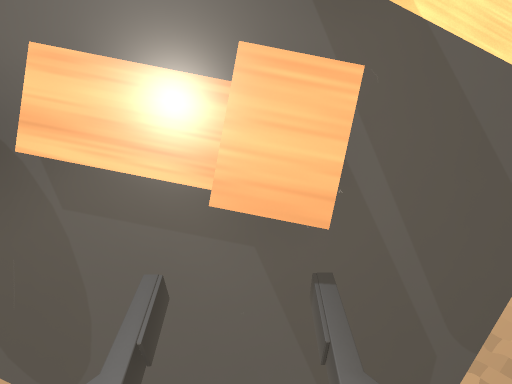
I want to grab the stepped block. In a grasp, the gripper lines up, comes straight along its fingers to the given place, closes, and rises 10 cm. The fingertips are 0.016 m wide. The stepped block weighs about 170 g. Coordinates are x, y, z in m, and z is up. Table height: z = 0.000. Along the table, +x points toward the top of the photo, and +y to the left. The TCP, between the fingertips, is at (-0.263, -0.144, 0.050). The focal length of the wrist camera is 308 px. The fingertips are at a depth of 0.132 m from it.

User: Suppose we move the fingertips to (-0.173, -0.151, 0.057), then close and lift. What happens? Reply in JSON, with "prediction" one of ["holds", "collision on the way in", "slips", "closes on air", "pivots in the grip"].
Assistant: {"prediction": "collision on the way in"}

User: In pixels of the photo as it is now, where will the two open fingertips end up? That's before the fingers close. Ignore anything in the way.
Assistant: (173, 66) and (335, 62)
